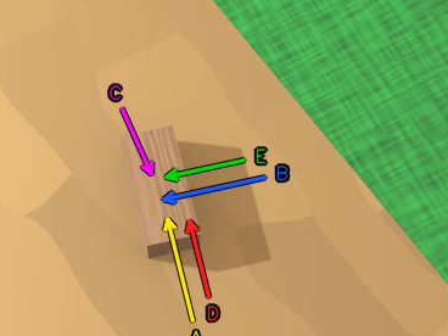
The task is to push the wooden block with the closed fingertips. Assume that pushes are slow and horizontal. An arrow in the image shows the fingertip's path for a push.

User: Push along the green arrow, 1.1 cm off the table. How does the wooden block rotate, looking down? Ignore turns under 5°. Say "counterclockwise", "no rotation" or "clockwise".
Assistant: counterclockwise
